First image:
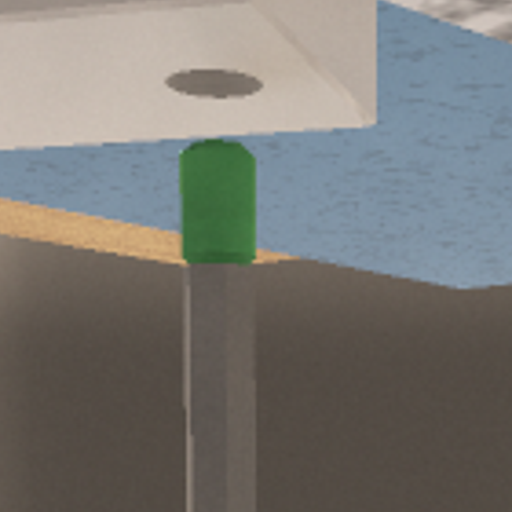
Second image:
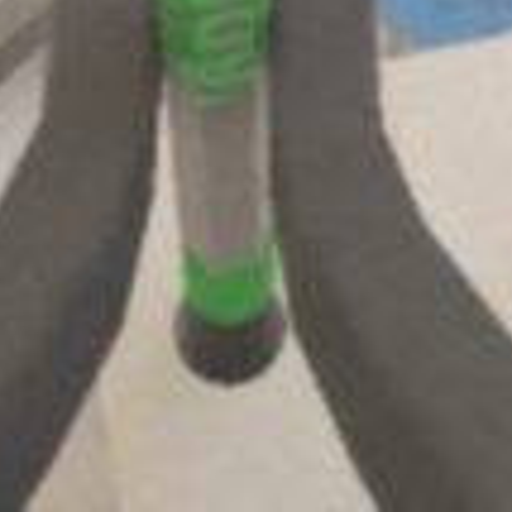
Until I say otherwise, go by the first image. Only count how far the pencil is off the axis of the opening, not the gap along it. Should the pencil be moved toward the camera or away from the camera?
toward the camera
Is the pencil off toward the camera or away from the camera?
away from the camera
